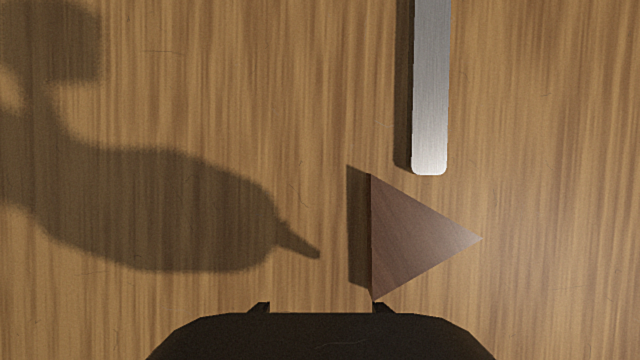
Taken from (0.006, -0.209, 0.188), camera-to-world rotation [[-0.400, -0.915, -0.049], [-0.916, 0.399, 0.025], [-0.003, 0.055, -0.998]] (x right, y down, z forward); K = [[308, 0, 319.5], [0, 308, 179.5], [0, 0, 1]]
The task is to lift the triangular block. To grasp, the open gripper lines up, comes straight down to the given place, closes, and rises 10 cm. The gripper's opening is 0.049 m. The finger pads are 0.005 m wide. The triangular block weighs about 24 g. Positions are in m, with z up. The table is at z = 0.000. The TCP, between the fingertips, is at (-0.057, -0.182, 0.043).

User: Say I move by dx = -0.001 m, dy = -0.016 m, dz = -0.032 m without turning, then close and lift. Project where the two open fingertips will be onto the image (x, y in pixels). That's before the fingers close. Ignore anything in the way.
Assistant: (305, 270) and (389, 270)

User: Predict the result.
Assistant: A finger hits the triangular block on the way in.
